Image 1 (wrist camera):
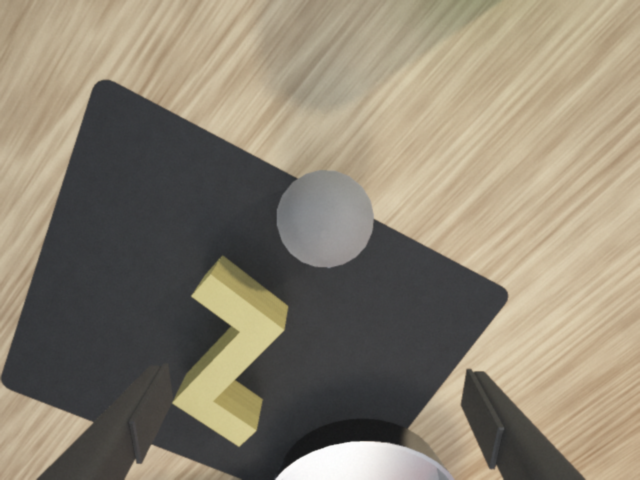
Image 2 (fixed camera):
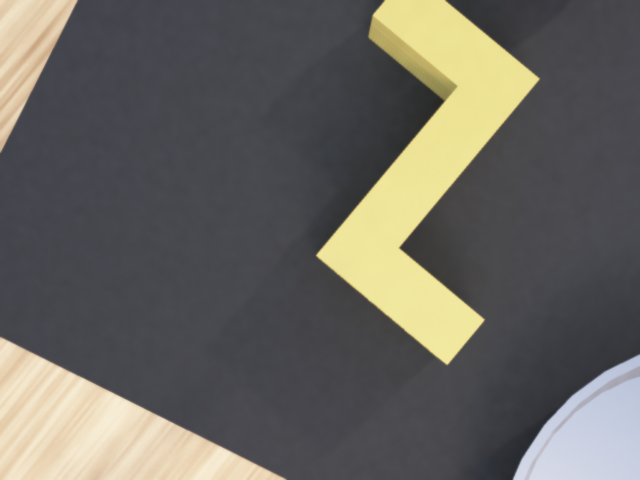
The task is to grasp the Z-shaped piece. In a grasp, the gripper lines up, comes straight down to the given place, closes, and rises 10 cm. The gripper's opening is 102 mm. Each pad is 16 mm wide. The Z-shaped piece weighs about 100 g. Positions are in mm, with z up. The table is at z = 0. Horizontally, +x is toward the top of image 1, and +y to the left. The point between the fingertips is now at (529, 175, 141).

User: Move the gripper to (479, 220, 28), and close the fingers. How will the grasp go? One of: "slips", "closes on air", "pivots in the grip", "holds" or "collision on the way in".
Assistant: holds

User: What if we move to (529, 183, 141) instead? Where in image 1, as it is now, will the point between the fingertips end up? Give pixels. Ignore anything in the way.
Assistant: (292, 384)

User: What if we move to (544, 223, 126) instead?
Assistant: (188, 322)

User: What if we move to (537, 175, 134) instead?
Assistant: (317, 351)

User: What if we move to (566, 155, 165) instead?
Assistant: (392, 330)

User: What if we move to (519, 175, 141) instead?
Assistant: (317, 407)

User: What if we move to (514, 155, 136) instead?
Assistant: (369, 407)

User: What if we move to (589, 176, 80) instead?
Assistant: (315, 180)
